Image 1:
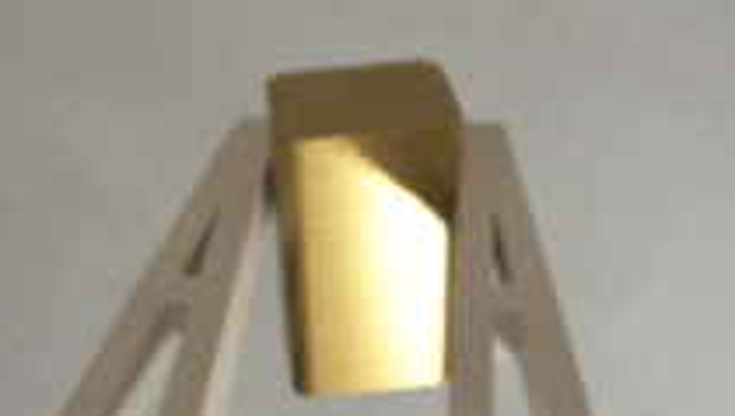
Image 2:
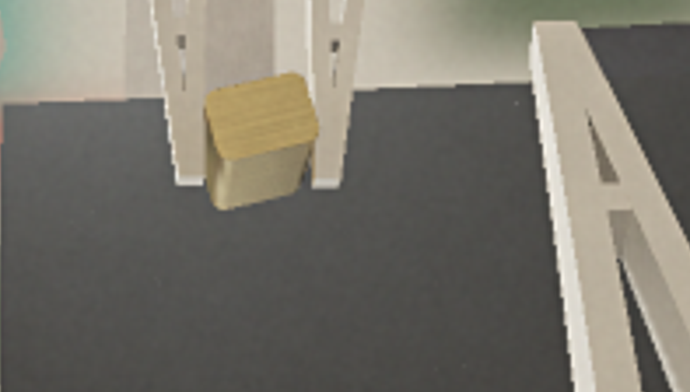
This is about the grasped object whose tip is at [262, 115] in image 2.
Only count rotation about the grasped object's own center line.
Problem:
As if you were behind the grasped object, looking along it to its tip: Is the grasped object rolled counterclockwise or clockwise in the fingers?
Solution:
Clockwise

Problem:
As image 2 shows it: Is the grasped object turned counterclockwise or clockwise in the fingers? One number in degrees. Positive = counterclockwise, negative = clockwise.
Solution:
15

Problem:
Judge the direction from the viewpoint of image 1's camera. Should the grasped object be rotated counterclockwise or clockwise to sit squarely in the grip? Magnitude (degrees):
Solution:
Clockwise, 15 degrees

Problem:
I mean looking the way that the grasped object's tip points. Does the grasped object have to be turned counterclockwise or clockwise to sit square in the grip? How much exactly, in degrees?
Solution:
Counterclockwise, 15 degrees

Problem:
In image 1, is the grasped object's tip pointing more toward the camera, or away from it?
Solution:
Toward
